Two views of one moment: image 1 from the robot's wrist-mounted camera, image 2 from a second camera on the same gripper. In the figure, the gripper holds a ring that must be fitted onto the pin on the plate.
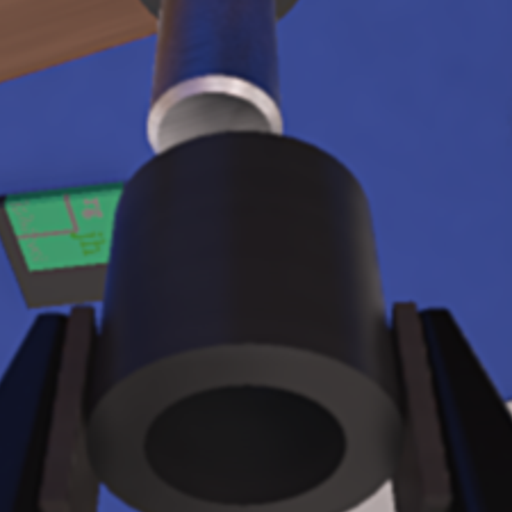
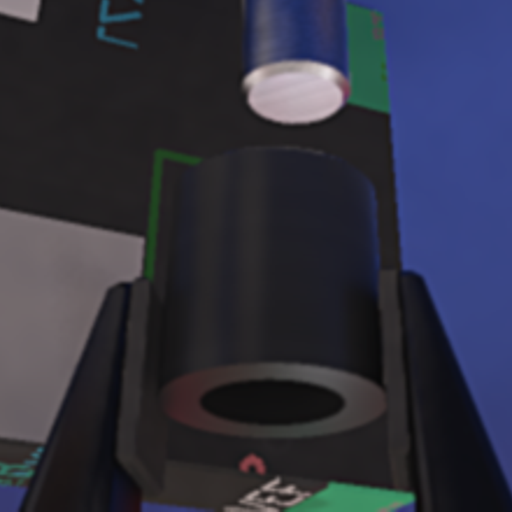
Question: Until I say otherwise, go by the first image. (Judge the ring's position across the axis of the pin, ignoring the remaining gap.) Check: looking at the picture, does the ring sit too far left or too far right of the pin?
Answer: Too far right
